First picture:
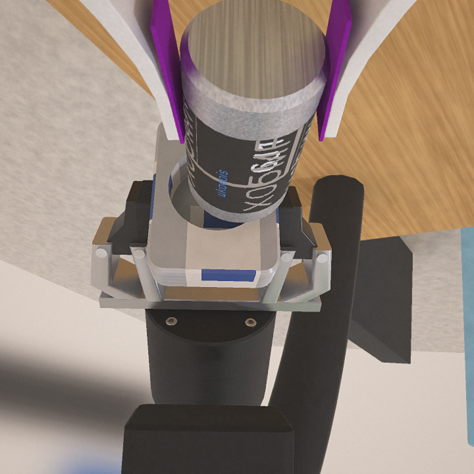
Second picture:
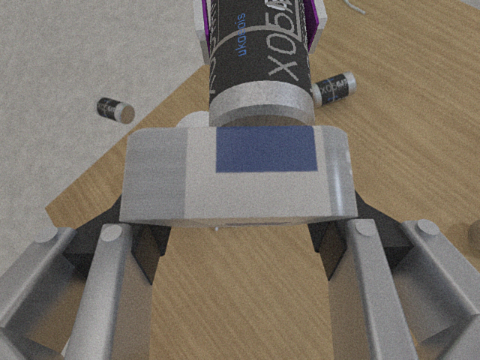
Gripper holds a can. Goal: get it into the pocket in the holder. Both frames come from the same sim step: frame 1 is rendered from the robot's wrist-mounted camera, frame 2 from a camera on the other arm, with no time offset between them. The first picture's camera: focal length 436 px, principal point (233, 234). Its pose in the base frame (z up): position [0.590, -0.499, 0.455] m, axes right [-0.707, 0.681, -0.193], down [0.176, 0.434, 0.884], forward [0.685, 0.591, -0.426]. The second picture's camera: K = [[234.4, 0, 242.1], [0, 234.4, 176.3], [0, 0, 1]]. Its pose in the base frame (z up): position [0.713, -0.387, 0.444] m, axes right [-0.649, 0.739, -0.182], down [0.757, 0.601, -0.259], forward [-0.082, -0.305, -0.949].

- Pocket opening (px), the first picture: (216, 186)
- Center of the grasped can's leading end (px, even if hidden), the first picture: (238, 179)
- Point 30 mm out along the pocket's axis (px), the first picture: (219, 139)
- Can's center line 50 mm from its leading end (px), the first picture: (252, 79)
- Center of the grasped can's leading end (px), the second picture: (261, 137)
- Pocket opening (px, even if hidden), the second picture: (240, 169)
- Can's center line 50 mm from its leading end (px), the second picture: (256, 17)
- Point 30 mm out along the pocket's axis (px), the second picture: (238, 91)
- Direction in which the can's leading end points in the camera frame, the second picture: [0.02, 0.97, -0.23]
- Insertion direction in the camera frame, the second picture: [0.02, 0.97, -0.23]
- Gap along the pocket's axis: 10.4 mm
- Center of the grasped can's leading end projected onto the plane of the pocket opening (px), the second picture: (262, 166)
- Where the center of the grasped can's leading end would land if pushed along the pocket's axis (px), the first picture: (236, 193)

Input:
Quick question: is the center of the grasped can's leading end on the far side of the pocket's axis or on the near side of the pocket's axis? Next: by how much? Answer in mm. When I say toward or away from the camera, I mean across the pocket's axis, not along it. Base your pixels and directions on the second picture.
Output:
Near side, 2.5 mm

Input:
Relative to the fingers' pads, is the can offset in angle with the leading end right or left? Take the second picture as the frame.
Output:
Left
